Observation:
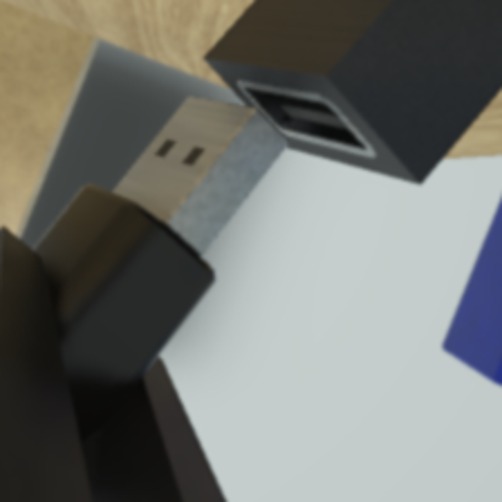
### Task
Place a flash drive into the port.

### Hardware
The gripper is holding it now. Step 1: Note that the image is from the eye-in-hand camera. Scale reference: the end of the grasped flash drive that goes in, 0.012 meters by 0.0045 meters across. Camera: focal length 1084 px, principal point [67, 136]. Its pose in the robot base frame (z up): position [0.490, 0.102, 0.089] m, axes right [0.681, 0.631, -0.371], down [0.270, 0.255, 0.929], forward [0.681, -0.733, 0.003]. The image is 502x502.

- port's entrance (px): [302, 116]
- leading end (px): [237, 117]
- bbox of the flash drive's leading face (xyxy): [188, 94, 292, 141]
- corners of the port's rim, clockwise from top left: [242, 86], [327, 102], [370, 151], [281, 129]
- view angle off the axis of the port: 74°
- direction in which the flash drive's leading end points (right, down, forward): [0.63, -0.77, 0.14]
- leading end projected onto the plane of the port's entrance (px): [248, 105]
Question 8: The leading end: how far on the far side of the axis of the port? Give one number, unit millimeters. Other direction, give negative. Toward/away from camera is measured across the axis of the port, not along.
7.8
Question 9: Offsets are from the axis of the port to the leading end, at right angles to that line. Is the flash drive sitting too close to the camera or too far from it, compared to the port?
Too far
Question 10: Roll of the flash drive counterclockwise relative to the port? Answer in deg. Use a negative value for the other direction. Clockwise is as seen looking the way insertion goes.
0
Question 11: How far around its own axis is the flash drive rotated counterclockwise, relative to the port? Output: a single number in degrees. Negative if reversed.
0
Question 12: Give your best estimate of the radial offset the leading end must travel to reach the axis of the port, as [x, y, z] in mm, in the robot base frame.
[-3.4, 8.1, 0.0]
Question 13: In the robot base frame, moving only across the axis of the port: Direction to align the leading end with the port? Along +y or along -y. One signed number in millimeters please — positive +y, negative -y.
8.1
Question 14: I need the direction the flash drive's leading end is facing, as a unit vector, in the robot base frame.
[0.32, 0.10, -0.94]
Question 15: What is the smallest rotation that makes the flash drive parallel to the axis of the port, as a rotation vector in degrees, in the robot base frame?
[3, -2, 1]
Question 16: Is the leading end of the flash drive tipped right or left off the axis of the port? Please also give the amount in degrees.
left, 3°
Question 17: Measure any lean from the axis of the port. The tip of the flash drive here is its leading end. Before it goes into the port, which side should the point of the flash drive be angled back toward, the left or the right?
It should be angled back toward the right.
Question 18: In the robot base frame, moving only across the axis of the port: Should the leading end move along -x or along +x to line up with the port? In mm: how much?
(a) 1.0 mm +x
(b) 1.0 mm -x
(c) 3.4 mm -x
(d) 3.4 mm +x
c
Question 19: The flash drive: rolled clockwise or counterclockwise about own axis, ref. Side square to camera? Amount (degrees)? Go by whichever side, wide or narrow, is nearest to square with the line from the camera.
clockwise, 26°
